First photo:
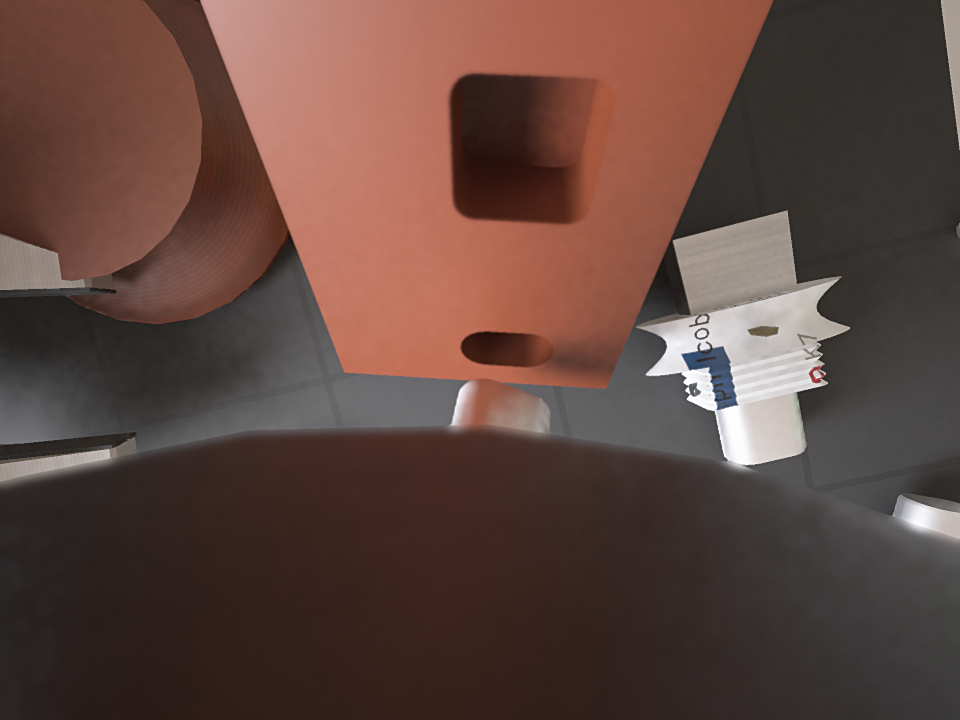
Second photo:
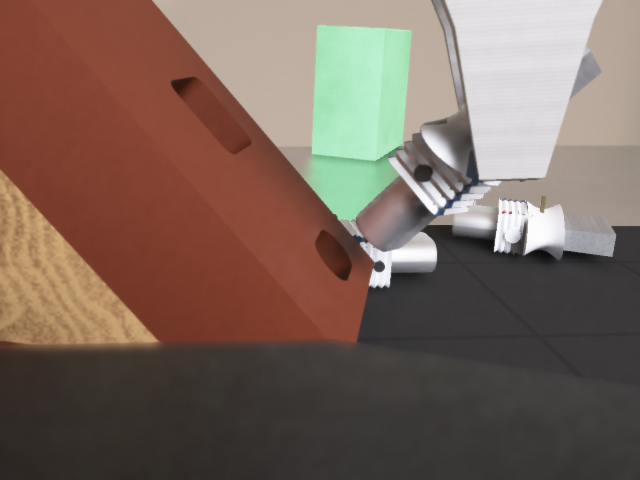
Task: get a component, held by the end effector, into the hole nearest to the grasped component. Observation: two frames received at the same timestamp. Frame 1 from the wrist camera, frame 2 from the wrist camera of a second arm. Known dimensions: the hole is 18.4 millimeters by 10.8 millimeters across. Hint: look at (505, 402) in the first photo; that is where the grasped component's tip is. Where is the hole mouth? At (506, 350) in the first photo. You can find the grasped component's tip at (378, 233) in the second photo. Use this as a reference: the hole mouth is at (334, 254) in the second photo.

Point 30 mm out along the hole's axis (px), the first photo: (500, 499)
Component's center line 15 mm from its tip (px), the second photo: (429, 186)
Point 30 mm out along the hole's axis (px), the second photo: (444, 168)
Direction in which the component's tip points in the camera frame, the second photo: [-0.67, 0.63, 0.39]
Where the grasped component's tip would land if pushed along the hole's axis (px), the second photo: (340, 262)
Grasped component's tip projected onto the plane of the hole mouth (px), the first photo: (507, 357)
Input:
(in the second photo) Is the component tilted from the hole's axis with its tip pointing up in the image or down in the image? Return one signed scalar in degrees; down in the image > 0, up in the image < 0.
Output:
4
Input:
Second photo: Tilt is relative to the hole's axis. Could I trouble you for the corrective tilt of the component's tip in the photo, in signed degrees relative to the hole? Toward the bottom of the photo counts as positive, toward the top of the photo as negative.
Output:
-4°
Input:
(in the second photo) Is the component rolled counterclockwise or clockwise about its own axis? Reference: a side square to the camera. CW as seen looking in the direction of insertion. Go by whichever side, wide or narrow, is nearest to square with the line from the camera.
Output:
Clockwise
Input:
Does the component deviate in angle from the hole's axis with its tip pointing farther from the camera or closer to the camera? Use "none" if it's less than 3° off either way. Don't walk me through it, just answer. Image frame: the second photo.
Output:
Farther
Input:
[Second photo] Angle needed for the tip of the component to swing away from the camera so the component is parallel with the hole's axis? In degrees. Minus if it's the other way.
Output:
-6
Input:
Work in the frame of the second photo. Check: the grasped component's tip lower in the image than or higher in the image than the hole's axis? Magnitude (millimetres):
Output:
2.2 mm lower
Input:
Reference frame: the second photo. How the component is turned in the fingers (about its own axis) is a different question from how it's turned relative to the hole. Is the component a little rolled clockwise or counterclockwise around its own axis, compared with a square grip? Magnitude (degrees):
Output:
21° clockwise
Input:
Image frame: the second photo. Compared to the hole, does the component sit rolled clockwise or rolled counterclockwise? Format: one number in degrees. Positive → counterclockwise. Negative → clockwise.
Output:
-20
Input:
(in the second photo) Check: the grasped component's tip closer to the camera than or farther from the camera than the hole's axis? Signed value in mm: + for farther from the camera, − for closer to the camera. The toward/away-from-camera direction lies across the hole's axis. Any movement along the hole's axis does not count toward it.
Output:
0.6
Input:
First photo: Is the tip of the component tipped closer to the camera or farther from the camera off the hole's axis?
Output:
Farther
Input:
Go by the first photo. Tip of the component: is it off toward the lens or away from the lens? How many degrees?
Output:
Away from the lens, 6°
